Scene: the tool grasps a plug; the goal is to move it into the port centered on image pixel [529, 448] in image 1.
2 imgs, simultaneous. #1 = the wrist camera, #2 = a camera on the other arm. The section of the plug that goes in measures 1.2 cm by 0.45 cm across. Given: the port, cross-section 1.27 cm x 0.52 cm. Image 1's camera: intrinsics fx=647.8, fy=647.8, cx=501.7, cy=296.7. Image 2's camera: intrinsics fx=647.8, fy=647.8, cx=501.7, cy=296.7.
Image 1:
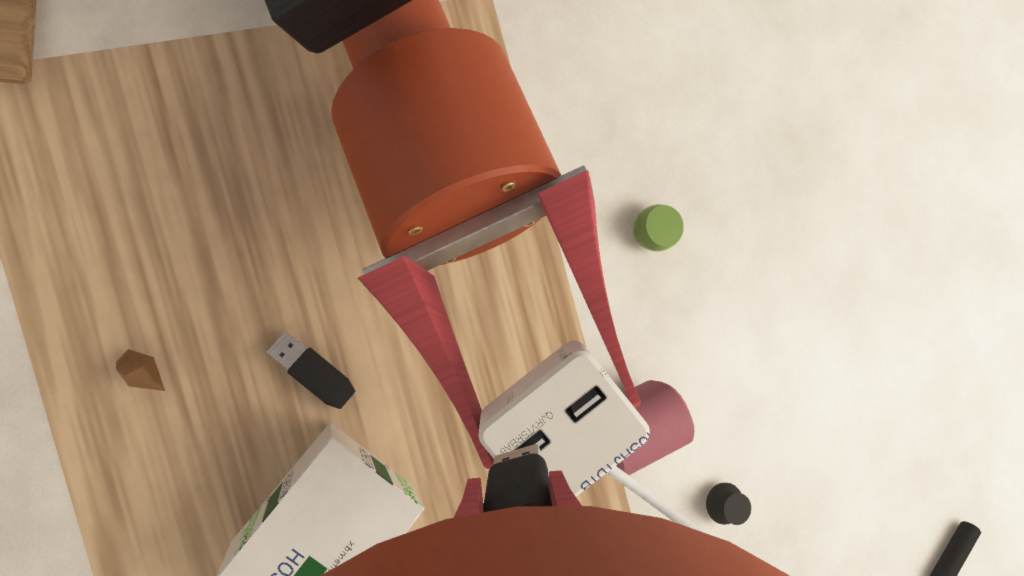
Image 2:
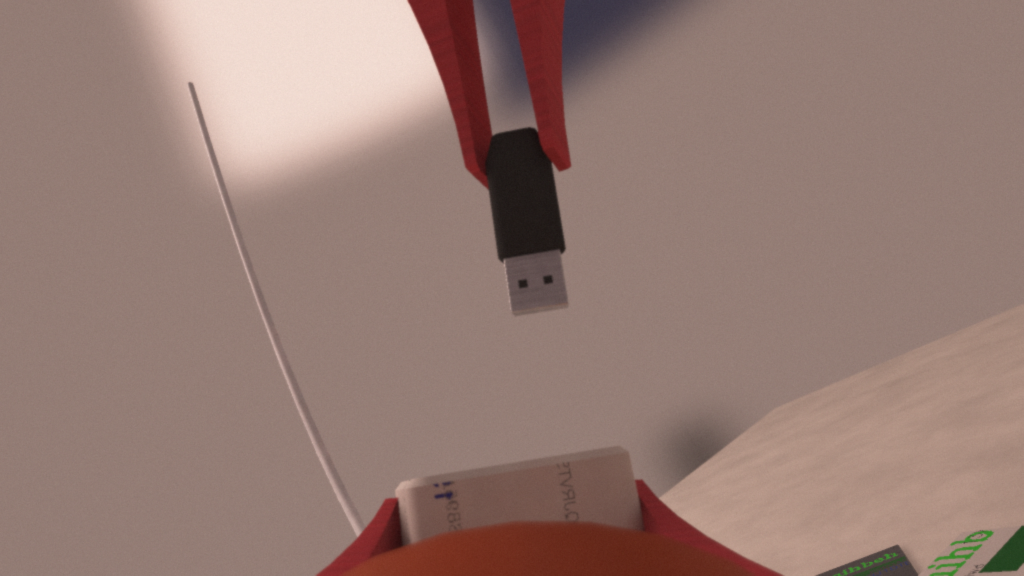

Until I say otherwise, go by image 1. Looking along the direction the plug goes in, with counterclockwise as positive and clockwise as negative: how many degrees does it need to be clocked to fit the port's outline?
22°
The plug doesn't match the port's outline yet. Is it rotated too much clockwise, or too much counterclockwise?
It's rotated too much clockwise.
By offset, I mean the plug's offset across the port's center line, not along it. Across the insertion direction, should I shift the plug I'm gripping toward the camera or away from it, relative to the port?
I should shift it away from the camera.
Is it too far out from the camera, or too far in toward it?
Too far in toward the camera, 7.7 mm.
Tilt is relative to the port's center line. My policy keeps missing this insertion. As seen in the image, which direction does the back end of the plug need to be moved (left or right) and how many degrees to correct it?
Right, 2 degrees
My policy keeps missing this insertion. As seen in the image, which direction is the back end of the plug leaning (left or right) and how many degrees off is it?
Left, 2 degrees
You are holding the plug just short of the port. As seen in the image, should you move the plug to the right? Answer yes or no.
Yes
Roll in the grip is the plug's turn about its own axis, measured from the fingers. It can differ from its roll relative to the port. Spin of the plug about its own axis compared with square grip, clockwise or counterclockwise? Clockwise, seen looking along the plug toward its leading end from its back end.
Counterclockwise
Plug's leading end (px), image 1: [518, 457]
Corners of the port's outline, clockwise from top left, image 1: [508, 454], [540, 429], [551, 442], [519, 467]
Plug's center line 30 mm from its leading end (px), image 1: [517, 501]
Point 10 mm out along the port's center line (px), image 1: [531, 459]
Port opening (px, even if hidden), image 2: [558, 456]
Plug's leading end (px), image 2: [540, 310]
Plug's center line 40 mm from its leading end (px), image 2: [514, 137]
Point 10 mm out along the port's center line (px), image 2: [550, 408]
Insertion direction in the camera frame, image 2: [0.16, 0.95, -0.26]
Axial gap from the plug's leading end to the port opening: 29.7 mm
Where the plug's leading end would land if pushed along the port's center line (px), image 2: [566, 454]
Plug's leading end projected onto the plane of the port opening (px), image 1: [515, 425]
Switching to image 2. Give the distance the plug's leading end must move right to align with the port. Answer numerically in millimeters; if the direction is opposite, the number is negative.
-1.6
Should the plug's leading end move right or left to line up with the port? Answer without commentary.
Left
